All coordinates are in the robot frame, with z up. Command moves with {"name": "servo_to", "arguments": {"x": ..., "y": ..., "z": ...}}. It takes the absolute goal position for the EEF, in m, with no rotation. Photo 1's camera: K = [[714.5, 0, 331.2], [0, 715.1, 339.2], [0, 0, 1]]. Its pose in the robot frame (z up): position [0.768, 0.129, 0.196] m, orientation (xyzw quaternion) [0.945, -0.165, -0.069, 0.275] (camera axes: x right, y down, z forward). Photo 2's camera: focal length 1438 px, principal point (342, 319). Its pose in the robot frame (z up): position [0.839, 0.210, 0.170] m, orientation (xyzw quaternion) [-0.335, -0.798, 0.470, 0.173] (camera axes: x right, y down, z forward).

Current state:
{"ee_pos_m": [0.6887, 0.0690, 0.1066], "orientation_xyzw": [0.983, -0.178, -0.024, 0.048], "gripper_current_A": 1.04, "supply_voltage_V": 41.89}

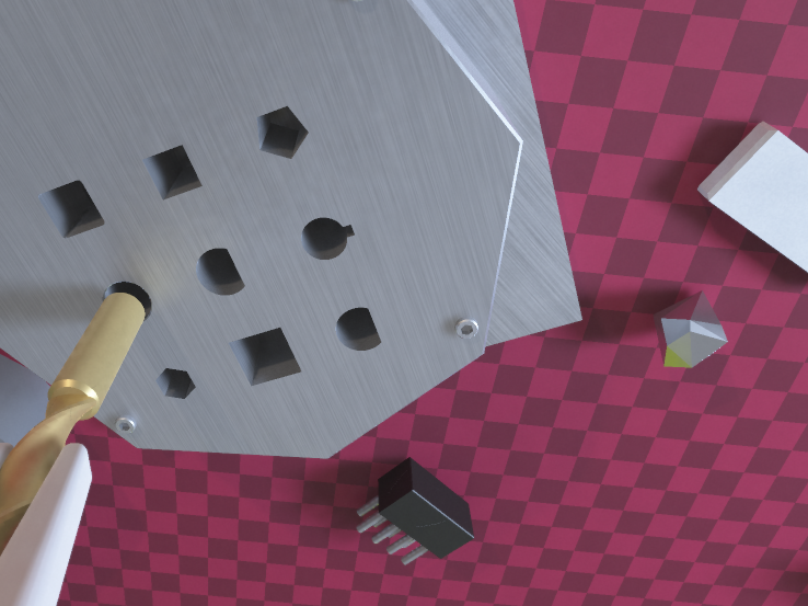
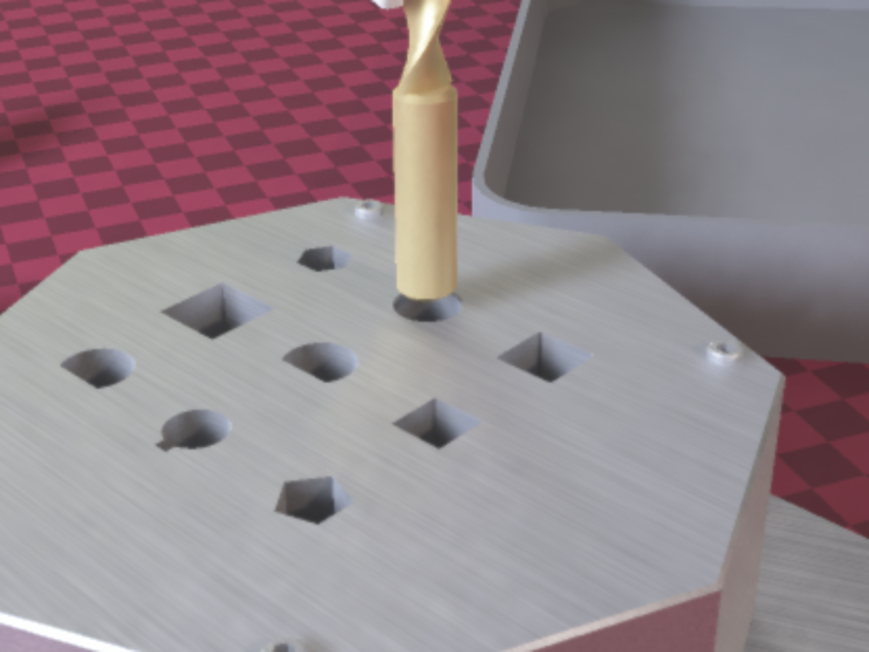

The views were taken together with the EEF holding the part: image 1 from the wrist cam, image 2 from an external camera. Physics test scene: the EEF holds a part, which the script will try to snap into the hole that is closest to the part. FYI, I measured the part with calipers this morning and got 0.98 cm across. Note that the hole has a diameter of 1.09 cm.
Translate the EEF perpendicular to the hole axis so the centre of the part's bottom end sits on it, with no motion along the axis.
{"name": "servo_to", "arguments": {"x": 0.6885, "y": 0.0690, "z": 0.1066}}
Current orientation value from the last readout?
[0.983, -0.178, -0.024, 0.048]
